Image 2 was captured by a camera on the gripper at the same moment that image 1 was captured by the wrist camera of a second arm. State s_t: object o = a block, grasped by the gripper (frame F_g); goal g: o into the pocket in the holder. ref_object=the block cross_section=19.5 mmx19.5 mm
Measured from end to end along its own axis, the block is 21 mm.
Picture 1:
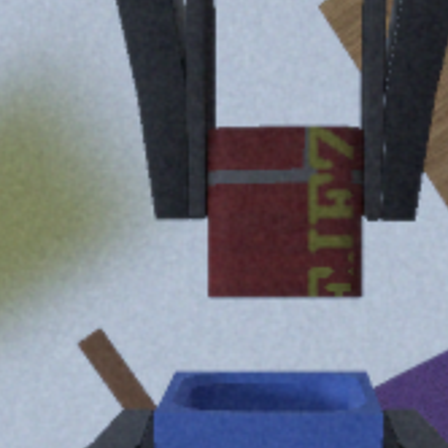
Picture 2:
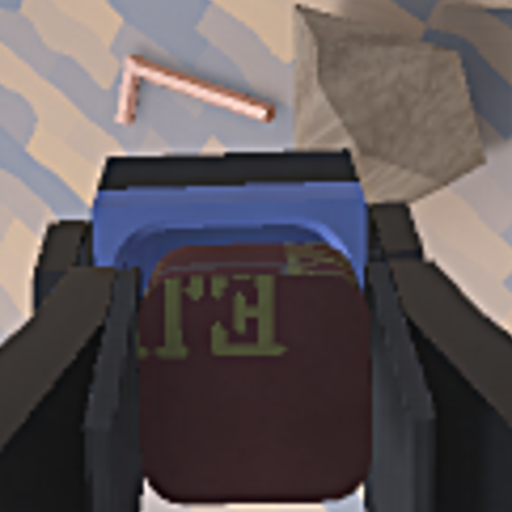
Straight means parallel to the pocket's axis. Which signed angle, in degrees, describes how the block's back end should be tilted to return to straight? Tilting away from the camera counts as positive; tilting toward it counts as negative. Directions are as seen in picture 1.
-8°

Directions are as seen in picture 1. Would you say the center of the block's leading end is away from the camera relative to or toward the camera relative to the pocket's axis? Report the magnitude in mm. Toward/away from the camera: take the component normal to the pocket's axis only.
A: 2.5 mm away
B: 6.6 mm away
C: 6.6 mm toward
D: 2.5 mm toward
A

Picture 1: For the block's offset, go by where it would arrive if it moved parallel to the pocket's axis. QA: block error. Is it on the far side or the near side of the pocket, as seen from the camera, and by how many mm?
Far side, 2.5 mm

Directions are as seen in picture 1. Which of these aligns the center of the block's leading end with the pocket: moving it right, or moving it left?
left

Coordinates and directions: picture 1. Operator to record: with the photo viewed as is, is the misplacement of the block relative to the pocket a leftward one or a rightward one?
Rightward

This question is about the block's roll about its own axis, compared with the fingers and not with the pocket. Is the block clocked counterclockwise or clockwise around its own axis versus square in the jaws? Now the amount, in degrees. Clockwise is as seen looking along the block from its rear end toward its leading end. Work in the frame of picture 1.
0°

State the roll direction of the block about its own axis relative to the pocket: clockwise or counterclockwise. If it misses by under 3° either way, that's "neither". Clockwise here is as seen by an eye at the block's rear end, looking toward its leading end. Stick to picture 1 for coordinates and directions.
neither
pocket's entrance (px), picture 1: [269, 390]
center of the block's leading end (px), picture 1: [286, 297]
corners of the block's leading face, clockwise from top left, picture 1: [205, 297], [364, 296], [357, 298], [217, 298]
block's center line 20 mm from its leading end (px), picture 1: [286, 142]
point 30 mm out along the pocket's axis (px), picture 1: [270, 156]
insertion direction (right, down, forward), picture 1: [0.00, 0.97, 0.23]
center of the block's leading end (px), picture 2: [254, 345]
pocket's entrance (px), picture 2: [233, 333]
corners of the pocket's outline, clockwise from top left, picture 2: [120, 233], [338, 225], [342, 429], [131, 437]
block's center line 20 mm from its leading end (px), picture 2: [255, 389]
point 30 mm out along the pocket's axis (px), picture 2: [234, 440]
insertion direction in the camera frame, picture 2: [-0.04, -0.25, 0.97]
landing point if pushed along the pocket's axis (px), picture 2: [252, 308]
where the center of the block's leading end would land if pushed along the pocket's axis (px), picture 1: [285, 386]
